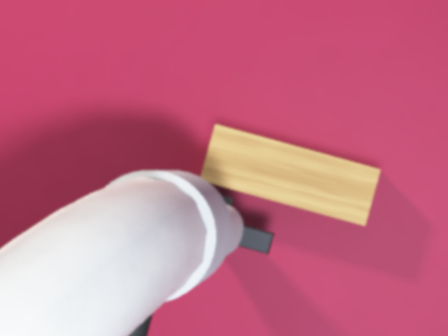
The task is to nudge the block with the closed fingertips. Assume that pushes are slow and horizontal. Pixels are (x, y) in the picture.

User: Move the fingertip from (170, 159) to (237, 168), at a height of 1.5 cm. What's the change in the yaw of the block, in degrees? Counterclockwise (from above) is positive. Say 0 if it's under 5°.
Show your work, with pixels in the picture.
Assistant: In the picture, it goes mostly right.
The center of mass is at (291, 174).
The push's line passes through the center of mass.
Pushing right, through the center of mass, slides it with almost no turn.
Answer: 0
